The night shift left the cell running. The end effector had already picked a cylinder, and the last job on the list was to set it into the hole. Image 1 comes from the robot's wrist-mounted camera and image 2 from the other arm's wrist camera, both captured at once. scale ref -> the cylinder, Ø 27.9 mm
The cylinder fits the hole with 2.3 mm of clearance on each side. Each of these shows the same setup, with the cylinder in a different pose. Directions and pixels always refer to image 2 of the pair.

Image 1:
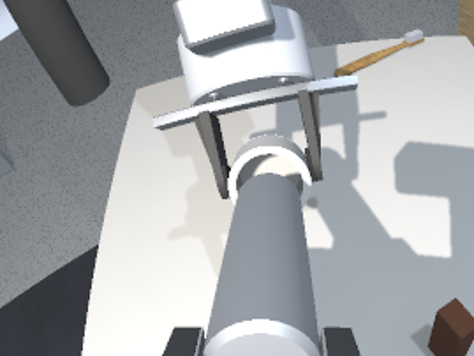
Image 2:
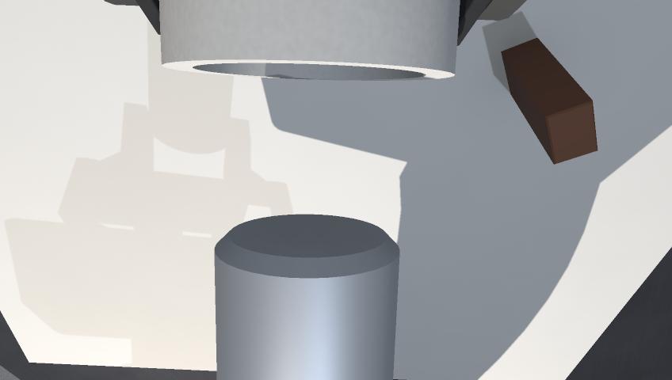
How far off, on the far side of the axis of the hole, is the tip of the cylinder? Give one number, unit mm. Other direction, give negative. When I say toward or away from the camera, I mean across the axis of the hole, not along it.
0
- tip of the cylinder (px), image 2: (308, 232)

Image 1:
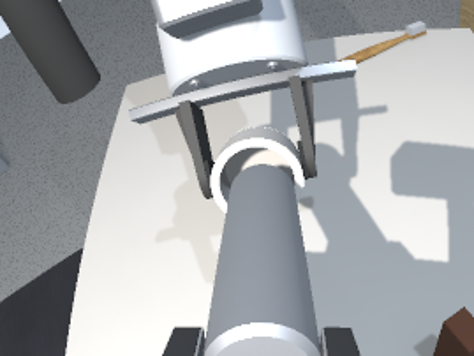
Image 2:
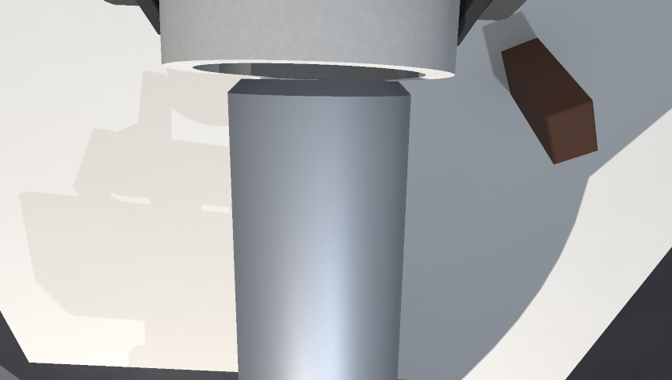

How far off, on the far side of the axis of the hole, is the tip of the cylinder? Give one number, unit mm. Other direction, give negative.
5
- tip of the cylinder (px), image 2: (320, 79)

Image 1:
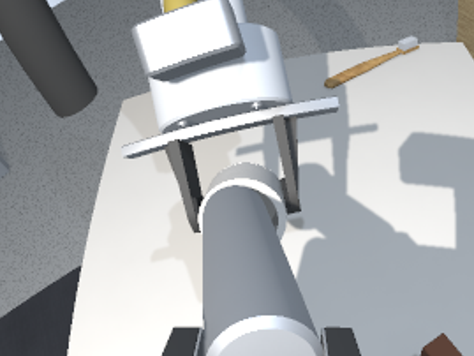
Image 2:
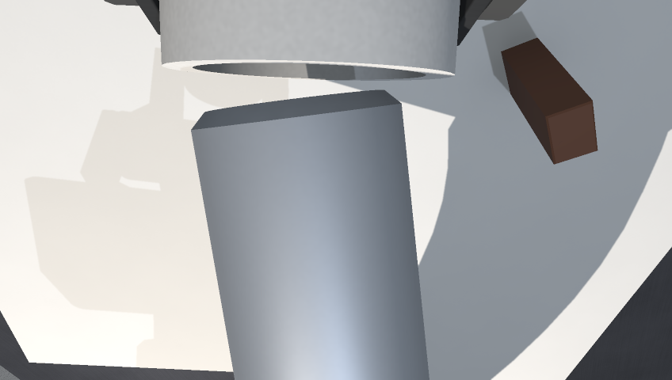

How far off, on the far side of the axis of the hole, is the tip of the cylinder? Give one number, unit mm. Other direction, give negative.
-5
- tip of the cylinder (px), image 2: (295, 101)

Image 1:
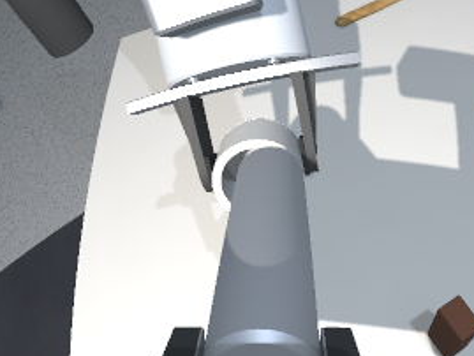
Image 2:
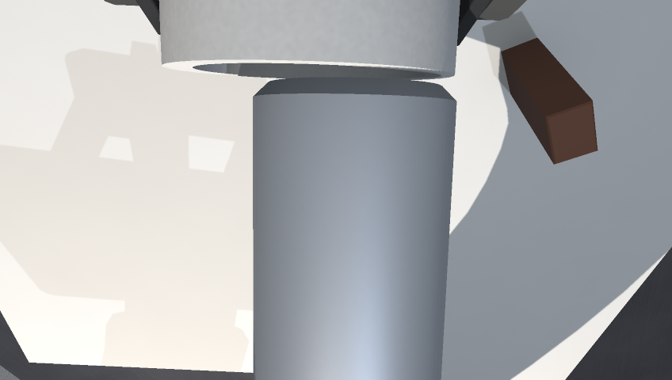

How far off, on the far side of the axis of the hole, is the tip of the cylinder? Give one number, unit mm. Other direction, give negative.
-3
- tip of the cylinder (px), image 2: (354, 85)

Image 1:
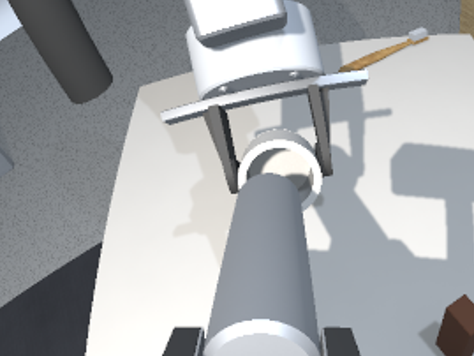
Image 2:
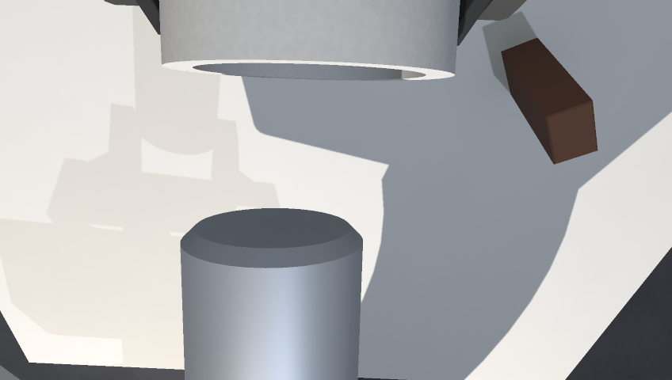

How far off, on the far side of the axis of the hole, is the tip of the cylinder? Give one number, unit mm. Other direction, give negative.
2
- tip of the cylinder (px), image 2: (274, 225)

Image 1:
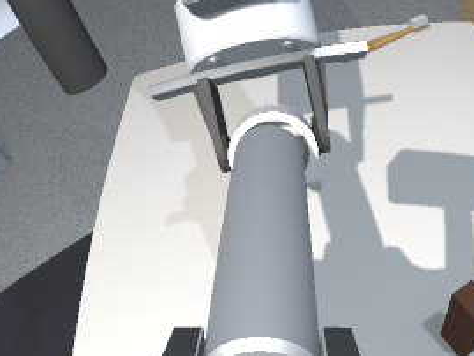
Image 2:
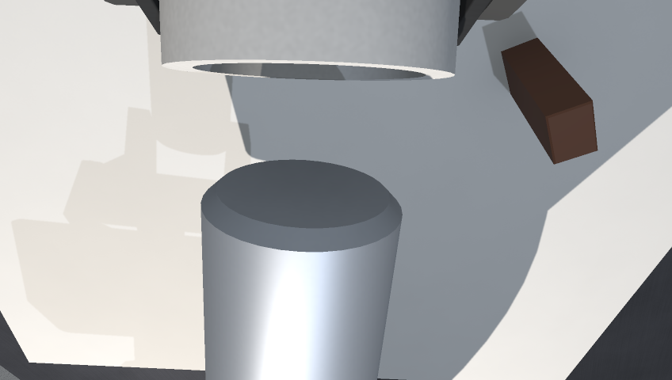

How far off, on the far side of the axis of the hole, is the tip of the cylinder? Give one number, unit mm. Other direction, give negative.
-5
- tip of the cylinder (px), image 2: (304, 188)
